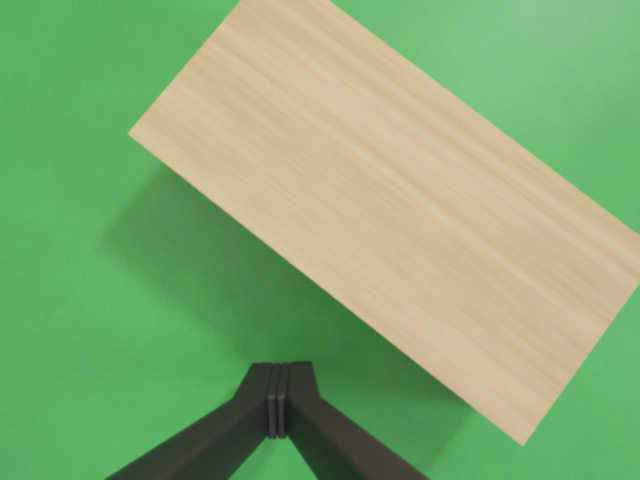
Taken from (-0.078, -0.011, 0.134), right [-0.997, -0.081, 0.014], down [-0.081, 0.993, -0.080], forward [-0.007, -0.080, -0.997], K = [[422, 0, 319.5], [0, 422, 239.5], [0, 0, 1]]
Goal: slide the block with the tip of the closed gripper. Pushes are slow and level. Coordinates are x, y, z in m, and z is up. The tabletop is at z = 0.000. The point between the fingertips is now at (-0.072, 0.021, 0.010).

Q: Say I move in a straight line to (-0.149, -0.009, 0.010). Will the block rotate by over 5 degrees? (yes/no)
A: yes

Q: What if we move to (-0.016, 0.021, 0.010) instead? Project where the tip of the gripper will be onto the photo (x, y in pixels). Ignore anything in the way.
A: (87, 364)
